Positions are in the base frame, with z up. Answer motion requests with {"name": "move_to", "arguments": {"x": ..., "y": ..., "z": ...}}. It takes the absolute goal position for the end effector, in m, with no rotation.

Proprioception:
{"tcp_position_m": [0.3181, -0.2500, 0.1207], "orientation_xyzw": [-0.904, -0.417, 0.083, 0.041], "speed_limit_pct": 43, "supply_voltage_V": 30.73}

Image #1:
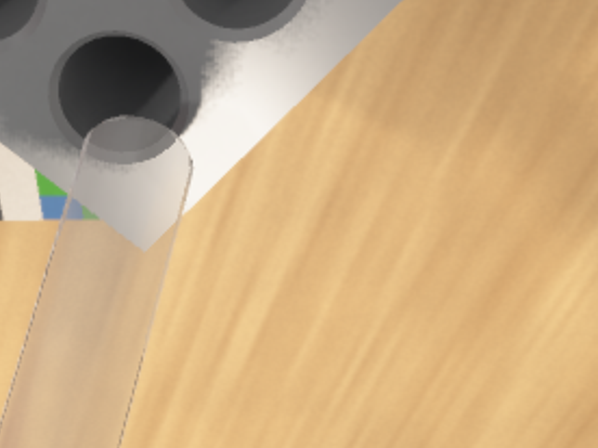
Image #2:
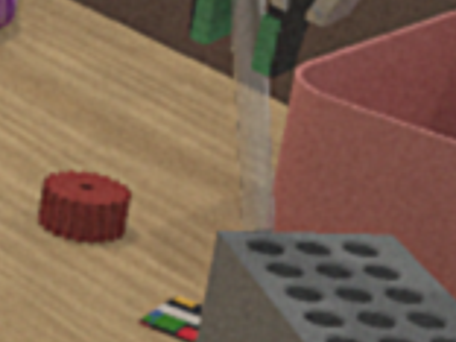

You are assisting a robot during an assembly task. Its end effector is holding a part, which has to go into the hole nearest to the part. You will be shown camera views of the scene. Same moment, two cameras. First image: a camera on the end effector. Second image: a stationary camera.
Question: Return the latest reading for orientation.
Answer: [-0.904, -0.417, 0.083, 0.041]

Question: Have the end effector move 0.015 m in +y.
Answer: {"name": "move_to", "arguments": {"x": 0.3181, "y": -0.2350, "z": 0.1207}}
